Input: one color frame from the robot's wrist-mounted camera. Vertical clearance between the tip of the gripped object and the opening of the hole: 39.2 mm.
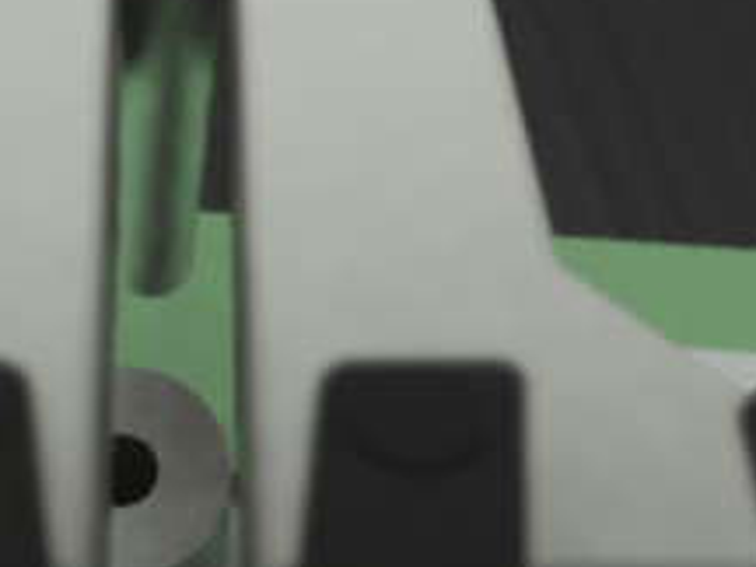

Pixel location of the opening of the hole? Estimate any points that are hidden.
(120, 470)
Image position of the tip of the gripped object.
(151, 262)
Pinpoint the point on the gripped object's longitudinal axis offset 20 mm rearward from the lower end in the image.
(162, 112)
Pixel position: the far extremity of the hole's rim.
(120, 434)
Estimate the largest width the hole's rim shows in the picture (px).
76
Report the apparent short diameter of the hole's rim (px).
72
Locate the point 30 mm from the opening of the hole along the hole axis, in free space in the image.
(113, 317)
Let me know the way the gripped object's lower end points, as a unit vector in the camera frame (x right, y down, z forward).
[-0.04, 0.51, 0.86]
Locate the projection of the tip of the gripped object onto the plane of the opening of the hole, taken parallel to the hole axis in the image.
(154, 472)
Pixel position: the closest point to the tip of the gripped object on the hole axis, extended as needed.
(111, 260)
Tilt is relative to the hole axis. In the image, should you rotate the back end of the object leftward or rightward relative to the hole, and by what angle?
Leftward, 1.9°
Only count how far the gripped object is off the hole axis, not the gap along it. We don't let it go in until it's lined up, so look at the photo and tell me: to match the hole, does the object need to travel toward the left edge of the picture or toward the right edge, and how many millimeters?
Toward the left edge, 2.4 mm
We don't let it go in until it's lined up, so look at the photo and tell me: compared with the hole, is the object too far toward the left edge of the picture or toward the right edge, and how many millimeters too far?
Toward the right edge, 2.4 mm
